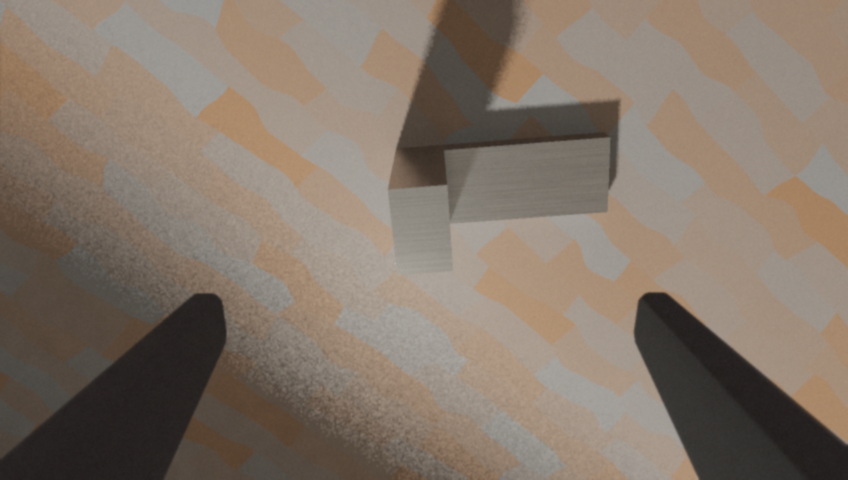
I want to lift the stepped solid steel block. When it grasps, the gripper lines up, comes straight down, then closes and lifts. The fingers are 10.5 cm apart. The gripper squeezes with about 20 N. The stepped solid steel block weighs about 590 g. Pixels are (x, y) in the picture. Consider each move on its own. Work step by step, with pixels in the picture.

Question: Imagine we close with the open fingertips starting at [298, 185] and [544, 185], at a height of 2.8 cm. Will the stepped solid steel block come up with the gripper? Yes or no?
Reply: Way in: clear.
The fingers overlap it by 3.3 cm from their tips.
Width at the pads: 2.3 cm
Once gripped, the pads press on it head-on.
Weight: about 590 g
Center of mass: [461, 194], 1.9 cm horizontally from the middle of where it's gripped
The pads can hold that.
Answer: Yes

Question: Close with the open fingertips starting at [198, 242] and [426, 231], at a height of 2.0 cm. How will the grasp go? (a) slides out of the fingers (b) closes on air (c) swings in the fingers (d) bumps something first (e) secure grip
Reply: Way in: a finger hits the stepped solid steel block at [440, 271].
Answer: d

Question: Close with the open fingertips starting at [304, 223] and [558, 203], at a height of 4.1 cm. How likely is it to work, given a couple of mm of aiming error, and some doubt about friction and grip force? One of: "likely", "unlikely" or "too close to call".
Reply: Way in: clear.
The fingers overlap it by 2.1 cm from their tips.
Width at the pads: 2.1 cm
Once gripped, the pads press on it head-on.
Weight: about 590 g
Center of mass: [461, 194], 1.7 cm horizontally from the middle of where it's gripped
The pads can hold that.
Answer: likely
